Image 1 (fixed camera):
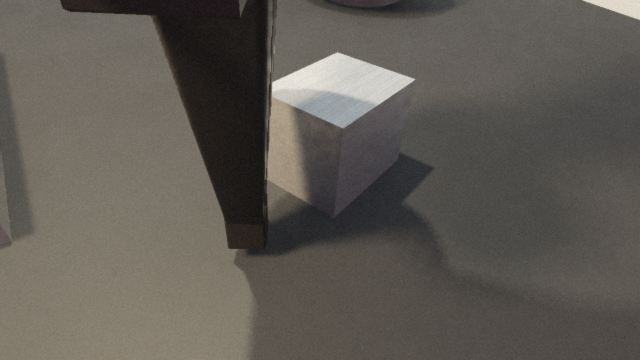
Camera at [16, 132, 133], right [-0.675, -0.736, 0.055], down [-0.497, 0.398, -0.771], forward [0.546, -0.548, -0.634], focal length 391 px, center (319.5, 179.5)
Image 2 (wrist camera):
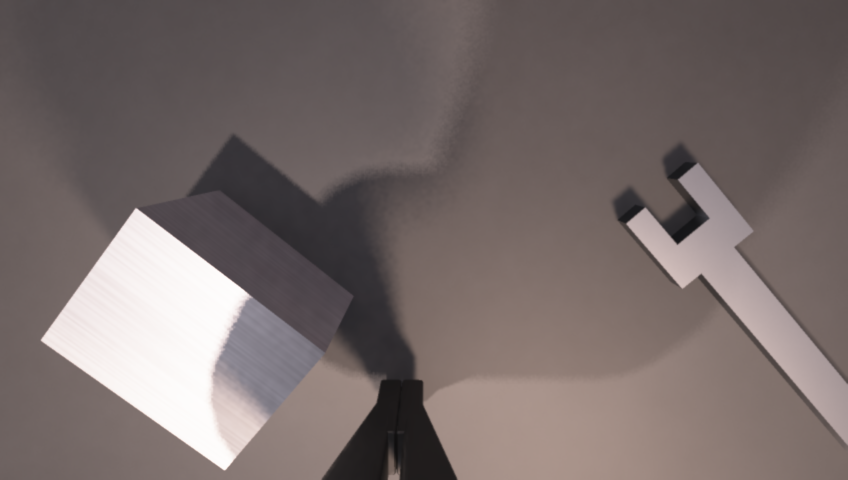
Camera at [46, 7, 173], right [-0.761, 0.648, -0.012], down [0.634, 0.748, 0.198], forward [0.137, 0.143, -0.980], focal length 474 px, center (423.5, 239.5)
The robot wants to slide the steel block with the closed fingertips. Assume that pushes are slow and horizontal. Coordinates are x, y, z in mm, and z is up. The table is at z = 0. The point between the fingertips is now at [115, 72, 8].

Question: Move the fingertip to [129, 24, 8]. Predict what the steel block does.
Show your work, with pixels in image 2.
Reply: The push goes from [402, 397] to [290, 328].
In image 2, it goes mostly left.
The center of mass is at [221, 314]. Projected to the push's height, it's at [242, 297].
The push's line passes through the center of mass.
Pushing left, through the center of mass, slides it with almost no turn.
Answer: It slides along with almost no turn.
